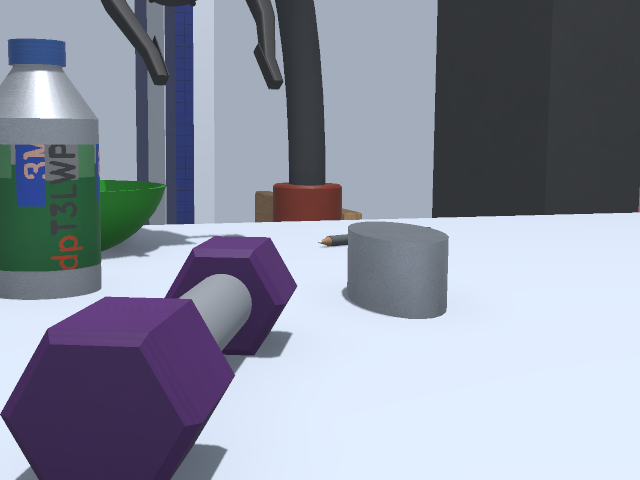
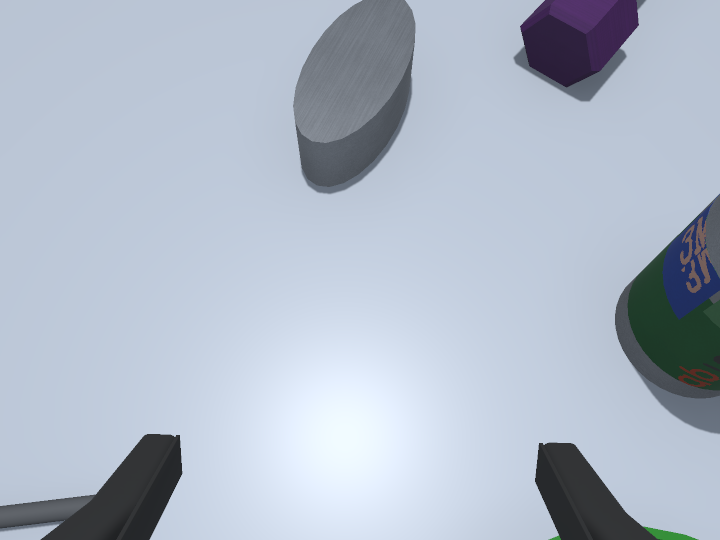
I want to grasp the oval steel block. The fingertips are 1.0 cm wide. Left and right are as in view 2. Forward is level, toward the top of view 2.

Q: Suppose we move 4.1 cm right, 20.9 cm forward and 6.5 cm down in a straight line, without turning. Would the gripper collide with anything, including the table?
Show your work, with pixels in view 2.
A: Path of the gripper's tip: (358, 458) to (447, 15)
Height above the table: 12.3 cm to 5.8 cm
Nothing is in the way.
Answer: No.
